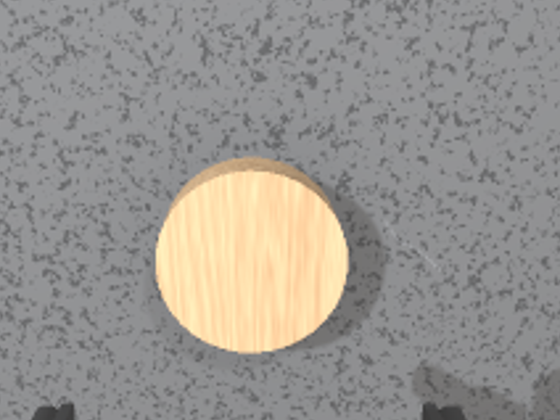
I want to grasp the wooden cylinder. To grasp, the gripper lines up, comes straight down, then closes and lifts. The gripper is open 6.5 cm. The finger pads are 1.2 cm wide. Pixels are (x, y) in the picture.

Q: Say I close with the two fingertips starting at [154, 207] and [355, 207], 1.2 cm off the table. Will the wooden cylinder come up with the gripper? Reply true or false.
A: true
